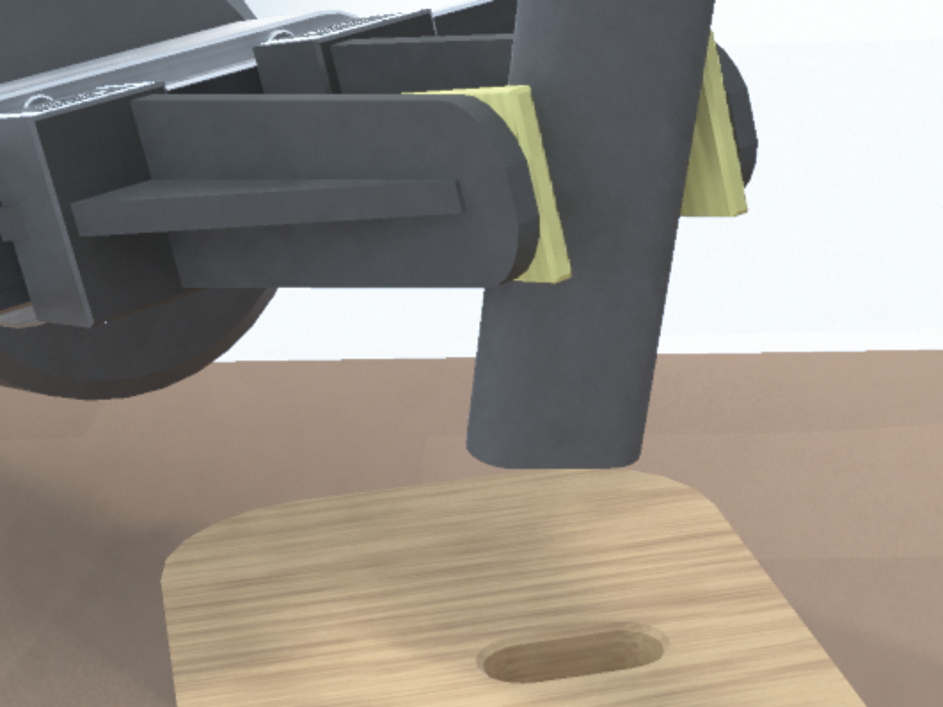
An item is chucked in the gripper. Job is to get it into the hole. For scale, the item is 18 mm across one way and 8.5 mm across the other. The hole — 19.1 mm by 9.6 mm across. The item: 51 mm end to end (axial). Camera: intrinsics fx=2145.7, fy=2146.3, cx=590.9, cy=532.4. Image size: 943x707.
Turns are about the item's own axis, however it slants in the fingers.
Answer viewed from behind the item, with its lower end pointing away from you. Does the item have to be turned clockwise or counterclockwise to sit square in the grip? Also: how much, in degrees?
24° counterclockwise
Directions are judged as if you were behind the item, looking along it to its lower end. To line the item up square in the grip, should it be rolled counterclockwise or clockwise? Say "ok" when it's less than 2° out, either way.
counterclockwise
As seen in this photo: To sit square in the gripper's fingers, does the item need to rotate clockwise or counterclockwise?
counterclockwise
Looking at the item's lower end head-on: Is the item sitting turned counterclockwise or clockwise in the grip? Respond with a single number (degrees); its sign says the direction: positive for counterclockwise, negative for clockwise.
+24
